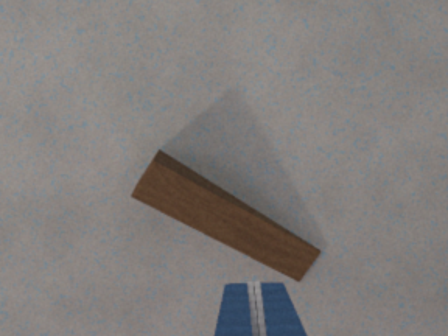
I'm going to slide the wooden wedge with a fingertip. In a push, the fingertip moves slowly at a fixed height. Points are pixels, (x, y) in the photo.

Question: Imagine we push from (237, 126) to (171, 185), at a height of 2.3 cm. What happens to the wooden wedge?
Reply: It slides, and turns counterclockwise by about 20° (seen from above).
